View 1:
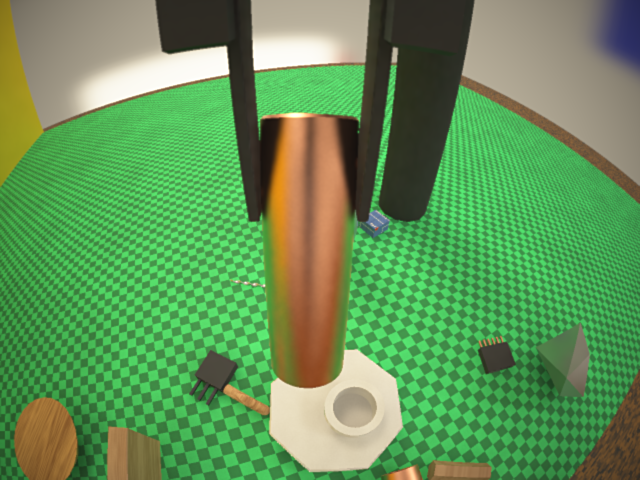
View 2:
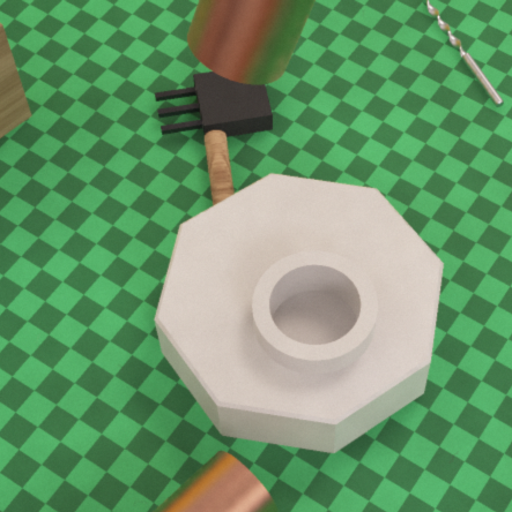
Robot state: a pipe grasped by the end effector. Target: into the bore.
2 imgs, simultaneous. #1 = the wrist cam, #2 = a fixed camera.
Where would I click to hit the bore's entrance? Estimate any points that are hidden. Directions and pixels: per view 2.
(315, 304)
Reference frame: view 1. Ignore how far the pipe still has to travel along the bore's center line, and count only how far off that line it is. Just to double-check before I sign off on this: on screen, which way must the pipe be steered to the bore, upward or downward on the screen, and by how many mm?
Upward, 4.8 mm
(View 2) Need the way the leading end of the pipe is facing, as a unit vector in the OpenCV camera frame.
[-0.36, 0.66, 0.66]
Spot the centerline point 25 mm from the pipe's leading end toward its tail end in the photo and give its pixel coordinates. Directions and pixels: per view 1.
(307, 306)
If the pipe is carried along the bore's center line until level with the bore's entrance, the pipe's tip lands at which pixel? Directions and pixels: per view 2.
(250, 243)
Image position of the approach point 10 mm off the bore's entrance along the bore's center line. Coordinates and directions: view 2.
(315, 288)
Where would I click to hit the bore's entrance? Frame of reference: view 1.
(355, 406)
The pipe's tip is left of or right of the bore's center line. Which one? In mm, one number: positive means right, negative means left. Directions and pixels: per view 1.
-29.7
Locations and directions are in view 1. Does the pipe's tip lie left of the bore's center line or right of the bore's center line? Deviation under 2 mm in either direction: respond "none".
Left
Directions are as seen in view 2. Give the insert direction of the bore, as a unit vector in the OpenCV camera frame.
[-0.02, 0.51, 0.86]
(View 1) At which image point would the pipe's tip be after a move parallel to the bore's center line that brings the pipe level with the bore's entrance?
(308, 414)
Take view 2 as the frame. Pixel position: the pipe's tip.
(237, 50)
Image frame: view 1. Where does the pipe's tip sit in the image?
(307, 362)
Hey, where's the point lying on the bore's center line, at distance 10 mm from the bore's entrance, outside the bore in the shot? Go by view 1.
(357, 403)
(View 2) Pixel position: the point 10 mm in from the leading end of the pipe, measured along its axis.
(249, 18)
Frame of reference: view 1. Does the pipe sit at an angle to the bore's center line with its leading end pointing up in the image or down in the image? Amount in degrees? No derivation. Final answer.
24 degrees down
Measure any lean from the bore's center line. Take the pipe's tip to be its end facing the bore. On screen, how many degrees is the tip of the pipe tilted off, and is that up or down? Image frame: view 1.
24°, down
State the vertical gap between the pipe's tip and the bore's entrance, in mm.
92.2
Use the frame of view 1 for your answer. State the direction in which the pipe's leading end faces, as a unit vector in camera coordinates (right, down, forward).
[-0.02, 0.94, 0.34]
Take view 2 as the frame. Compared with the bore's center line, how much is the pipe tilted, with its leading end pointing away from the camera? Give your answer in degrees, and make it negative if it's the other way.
-13
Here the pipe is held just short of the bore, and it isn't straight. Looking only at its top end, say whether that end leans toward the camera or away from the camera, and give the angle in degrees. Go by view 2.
Away from the camera, 13°
